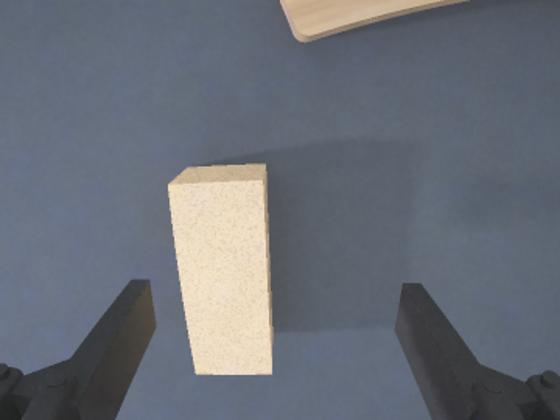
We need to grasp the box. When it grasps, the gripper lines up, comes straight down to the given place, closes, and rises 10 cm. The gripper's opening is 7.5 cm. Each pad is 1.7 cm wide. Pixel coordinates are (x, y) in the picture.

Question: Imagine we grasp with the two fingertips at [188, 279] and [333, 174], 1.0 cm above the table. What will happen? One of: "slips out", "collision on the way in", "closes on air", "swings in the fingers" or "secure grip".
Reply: collision on the way in
